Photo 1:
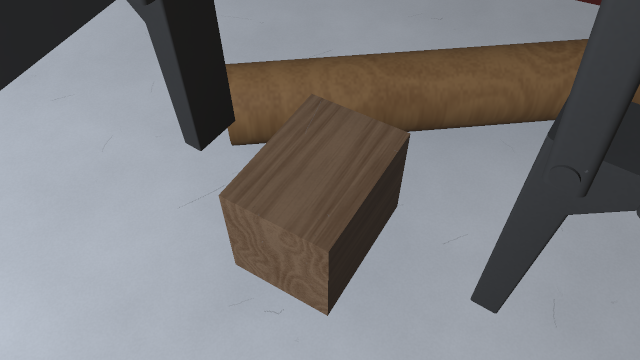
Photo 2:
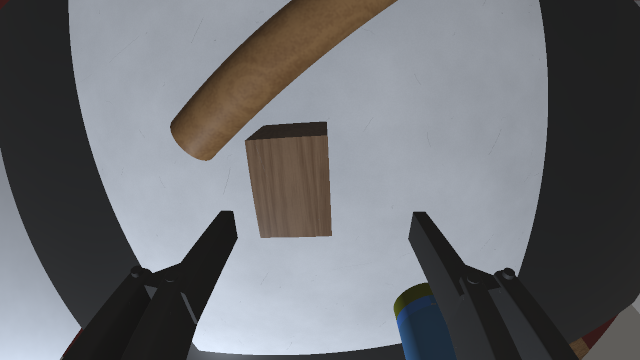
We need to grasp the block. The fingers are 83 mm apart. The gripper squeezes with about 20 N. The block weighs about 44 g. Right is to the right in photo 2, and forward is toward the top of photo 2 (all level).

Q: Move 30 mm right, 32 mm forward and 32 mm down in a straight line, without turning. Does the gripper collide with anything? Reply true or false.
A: true
